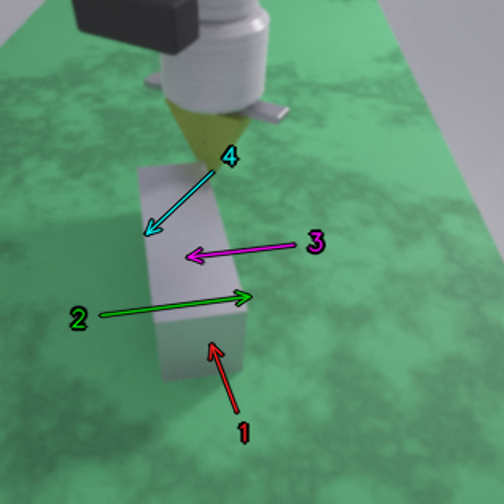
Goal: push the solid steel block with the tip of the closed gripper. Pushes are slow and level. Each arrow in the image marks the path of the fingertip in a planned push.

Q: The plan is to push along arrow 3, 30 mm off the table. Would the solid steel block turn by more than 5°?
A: No.

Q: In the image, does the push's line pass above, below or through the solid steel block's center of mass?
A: Through it

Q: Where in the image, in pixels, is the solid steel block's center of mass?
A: [185, 260]

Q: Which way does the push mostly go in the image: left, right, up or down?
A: left
